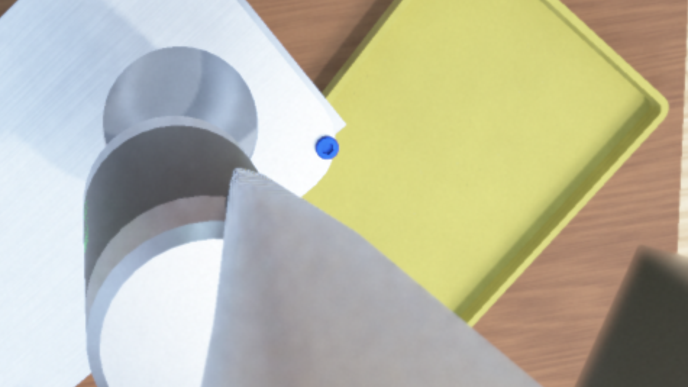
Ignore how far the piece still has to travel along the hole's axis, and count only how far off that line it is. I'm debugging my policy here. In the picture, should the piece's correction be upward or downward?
Upward
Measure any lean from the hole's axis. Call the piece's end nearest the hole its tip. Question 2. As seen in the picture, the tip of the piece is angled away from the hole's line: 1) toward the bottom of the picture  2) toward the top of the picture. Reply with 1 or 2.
2
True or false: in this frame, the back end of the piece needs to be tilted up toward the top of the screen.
True
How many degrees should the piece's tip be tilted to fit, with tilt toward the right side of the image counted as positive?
5°
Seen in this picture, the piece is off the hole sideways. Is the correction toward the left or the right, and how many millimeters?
Toward the right, 2.3 mm
